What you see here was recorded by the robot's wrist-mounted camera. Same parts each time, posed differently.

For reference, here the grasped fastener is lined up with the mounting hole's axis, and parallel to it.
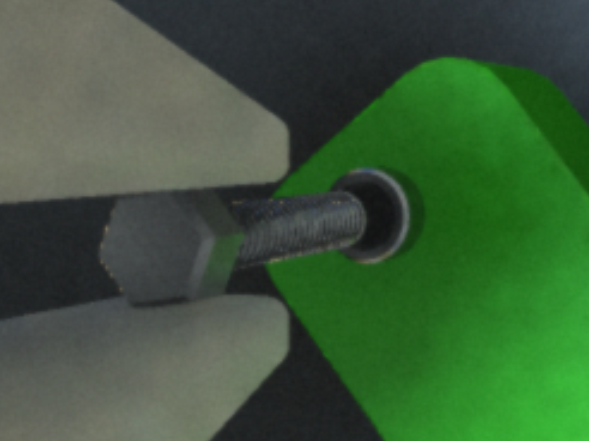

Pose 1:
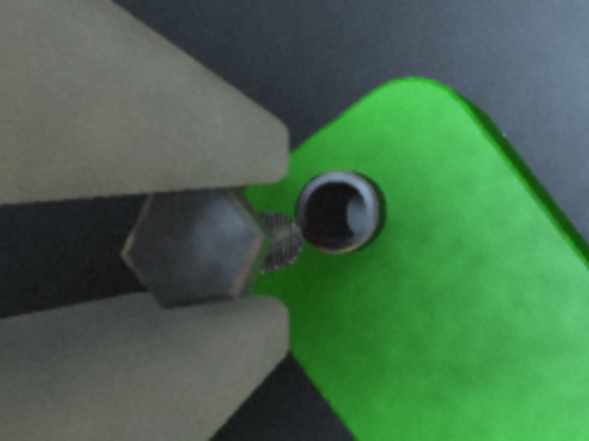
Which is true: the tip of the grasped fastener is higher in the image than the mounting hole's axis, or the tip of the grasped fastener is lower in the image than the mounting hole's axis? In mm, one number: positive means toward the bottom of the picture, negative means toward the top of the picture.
3.5
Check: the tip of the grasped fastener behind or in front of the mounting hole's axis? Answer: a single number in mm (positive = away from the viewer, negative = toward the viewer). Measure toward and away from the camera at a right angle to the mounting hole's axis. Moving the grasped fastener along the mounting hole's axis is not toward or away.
0.1
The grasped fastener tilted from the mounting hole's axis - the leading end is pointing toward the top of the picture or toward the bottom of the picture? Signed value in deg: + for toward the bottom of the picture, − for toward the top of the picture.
0
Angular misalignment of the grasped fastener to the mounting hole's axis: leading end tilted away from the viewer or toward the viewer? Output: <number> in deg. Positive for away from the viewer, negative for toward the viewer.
8
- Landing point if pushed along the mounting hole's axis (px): (333, 240)

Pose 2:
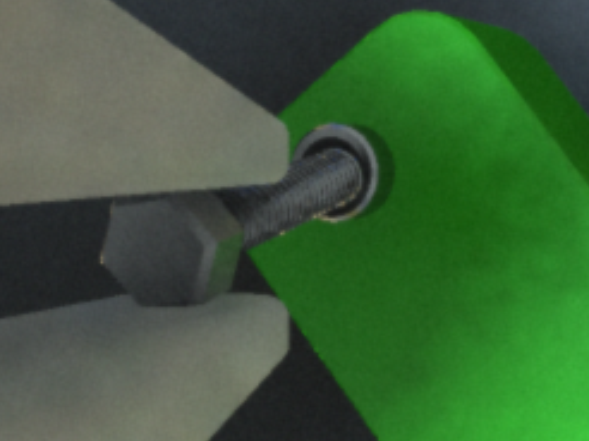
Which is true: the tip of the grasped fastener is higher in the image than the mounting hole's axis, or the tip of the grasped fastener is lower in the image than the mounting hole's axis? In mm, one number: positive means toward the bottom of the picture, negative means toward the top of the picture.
0.4
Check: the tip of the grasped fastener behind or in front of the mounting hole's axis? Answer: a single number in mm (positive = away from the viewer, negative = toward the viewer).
-1.4
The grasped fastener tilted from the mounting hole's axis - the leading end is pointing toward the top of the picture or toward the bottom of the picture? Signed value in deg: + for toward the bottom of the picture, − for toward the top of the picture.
-10
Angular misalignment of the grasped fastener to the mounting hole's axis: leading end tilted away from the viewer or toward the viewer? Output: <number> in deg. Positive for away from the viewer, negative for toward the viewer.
0
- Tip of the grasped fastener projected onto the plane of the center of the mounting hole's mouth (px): (342, 175)

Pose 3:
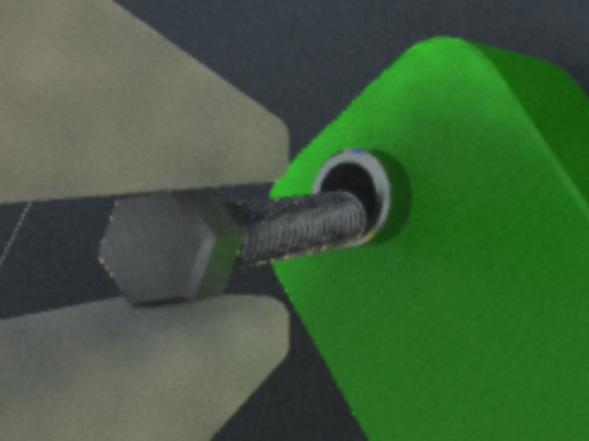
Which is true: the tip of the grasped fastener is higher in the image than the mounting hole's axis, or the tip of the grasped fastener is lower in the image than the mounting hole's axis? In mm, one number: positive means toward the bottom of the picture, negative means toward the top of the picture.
2.3
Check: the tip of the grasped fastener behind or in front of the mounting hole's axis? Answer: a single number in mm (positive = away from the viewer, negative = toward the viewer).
-0.1
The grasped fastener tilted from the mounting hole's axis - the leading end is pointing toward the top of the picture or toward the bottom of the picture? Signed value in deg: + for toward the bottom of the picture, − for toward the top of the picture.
-4
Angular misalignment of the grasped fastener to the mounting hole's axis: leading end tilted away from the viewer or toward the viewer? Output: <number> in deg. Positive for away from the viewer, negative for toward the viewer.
10
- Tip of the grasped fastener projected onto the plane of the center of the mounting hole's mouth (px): (347, 219)

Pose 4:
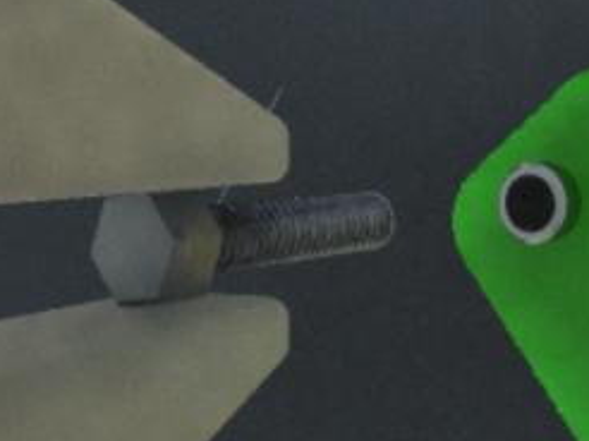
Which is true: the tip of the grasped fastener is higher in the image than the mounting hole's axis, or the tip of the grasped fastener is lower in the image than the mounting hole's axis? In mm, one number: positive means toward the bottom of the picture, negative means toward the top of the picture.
0.0
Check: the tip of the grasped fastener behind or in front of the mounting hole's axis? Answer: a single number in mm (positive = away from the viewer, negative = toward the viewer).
0.0
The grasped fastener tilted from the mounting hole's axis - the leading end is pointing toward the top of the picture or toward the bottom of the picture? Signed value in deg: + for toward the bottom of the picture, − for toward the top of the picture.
0
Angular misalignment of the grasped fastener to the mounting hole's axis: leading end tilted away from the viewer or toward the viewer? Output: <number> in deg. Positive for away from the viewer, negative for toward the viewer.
0
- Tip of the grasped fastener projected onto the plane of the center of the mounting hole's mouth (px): (530, 203)

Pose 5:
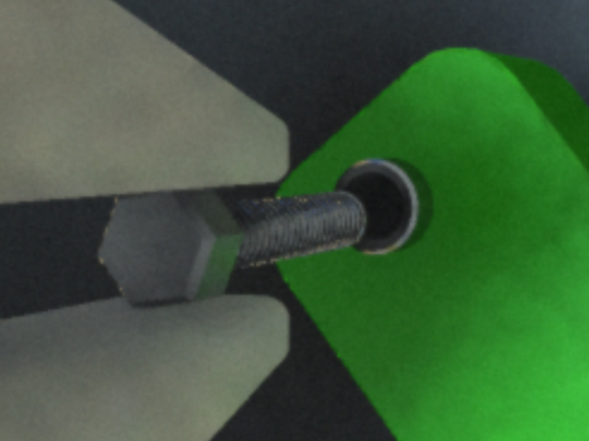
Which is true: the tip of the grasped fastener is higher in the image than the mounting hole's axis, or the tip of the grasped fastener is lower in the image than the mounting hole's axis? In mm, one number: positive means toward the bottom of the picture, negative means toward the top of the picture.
0.8
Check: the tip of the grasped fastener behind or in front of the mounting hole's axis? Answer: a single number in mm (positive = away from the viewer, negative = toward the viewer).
1.4
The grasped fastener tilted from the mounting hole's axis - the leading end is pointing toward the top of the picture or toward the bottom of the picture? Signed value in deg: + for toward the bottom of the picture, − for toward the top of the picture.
0
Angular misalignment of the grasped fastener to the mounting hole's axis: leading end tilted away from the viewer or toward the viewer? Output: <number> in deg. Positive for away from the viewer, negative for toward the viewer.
0
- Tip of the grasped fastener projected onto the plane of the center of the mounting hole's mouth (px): (360, 216)

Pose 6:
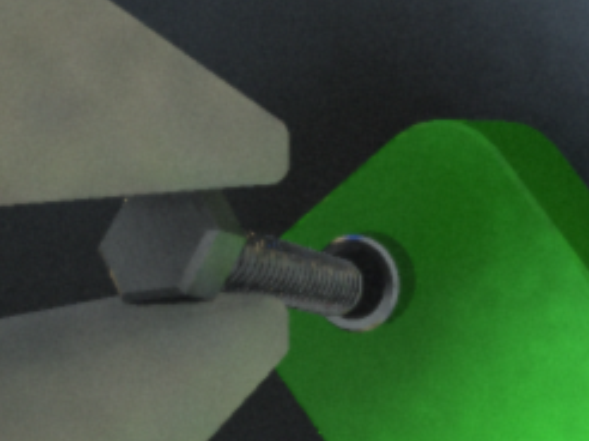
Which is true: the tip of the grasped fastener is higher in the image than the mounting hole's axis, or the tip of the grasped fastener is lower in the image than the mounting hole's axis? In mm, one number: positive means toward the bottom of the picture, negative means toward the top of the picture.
0.0
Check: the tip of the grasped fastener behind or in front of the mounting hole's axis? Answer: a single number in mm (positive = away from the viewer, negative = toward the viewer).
0.3
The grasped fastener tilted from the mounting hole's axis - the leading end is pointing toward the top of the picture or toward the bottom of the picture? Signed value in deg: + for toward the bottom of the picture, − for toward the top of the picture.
16
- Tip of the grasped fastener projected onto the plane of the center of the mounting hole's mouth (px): (349, 285)
